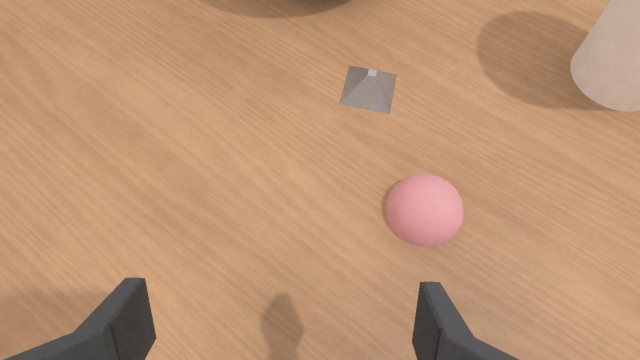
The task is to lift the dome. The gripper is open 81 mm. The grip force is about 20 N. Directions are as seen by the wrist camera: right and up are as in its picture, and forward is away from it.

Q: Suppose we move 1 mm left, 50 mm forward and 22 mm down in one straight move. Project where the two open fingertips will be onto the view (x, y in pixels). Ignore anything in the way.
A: [202, 318] and [384, 320]

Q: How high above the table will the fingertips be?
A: 28 mm

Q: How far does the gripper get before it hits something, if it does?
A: All the way

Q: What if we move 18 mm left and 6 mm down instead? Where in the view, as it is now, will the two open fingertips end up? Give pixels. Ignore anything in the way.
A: [93, 327] and [357, 330]

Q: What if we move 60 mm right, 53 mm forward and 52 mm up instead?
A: [337, 152] and [516, 155]
